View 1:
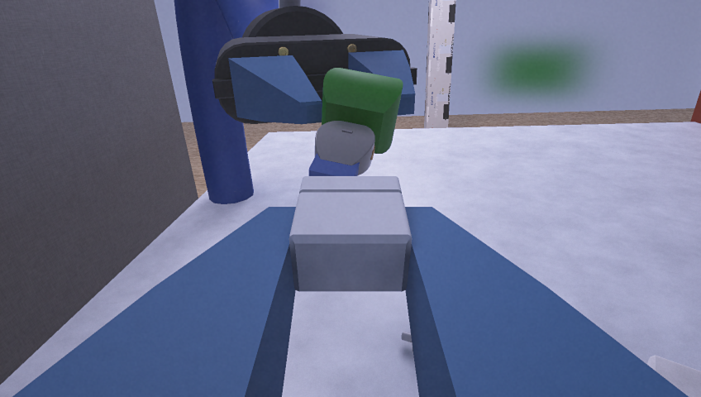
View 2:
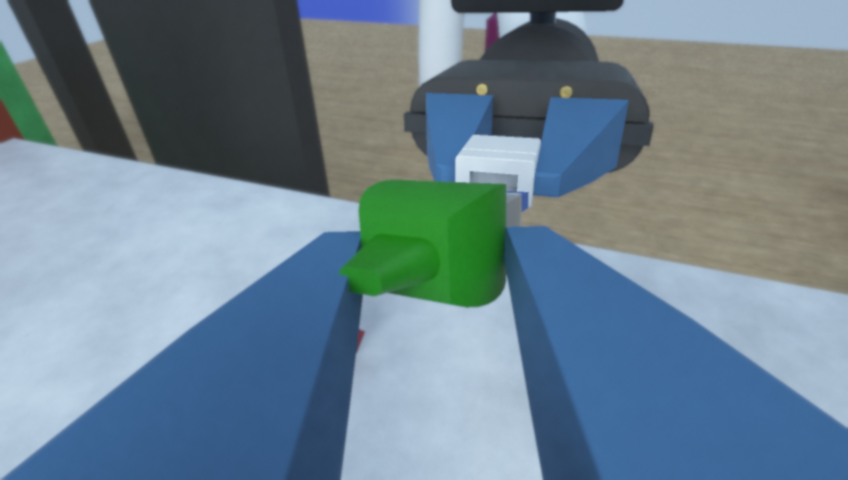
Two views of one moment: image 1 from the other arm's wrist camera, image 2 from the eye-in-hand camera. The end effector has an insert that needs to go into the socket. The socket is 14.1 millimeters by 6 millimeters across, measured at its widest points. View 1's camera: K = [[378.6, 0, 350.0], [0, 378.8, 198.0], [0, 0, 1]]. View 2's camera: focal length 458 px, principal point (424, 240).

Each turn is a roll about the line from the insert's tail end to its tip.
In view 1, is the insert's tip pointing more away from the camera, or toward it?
toward

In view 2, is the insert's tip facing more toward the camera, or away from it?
away
